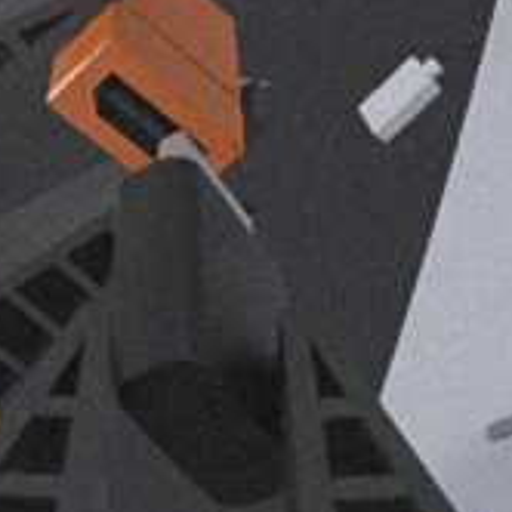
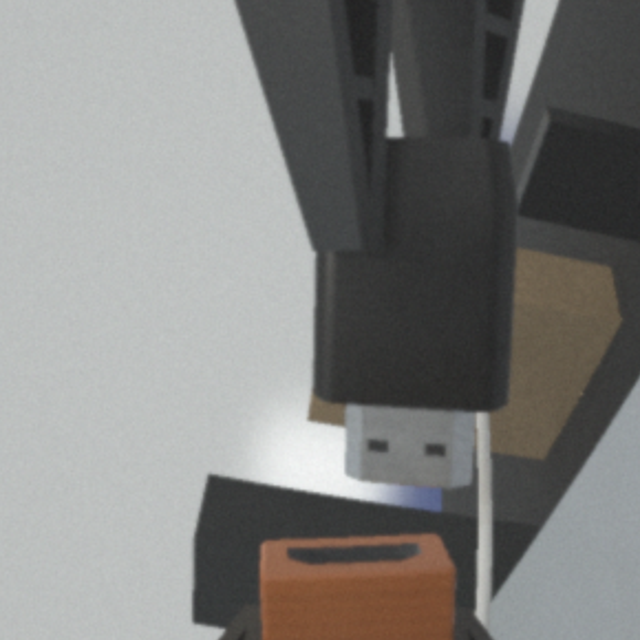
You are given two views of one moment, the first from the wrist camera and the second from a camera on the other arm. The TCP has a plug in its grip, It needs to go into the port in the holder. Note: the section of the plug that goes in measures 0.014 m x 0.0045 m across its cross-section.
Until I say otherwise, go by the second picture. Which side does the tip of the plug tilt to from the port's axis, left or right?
left
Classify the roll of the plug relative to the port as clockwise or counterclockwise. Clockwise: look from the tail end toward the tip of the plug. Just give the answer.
clockwise
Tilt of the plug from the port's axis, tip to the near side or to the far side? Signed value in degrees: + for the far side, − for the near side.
1
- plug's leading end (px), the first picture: (199, 184)
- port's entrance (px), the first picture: (146, 126)
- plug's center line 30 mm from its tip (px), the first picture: (208, 383)
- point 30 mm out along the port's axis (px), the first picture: (136, 294)
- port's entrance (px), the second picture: (354, 554)
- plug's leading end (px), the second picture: (407, 479)
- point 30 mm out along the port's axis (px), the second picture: (351, 278)
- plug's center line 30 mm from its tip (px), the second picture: (417, 203)
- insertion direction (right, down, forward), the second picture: [0.01, 0.99, 0.13]
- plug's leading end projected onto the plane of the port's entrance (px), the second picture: (407, 545)
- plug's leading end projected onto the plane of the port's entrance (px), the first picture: (198, 147)
